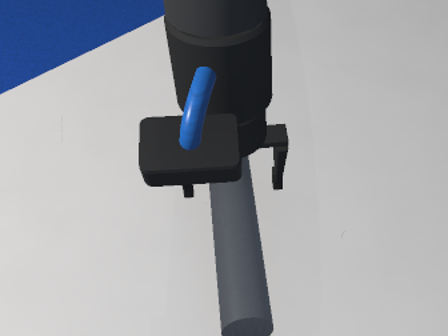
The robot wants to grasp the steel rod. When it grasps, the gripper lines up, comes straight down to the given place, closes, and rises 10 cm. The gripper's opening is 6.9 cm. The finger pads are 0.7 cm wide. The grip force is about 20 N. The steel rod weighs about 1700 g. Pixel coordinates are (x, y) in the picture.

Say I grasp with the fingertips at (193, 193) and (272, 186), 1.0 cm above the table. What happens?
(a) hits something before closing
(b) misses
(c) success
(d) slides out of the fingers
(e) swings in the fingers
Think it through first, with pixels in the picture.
Way in: clear.
The fingers overlap it by 2.7 cm from their tips.
Width at the pads: 3.6 cm
Once gripped, the pads press on it head-on.
Weight: about 1700 g
Center of mass: (234, 220), 4.1 cm horizontally from the middle of where it's gripped
That's more twist than the pads can resist.
Answer: e
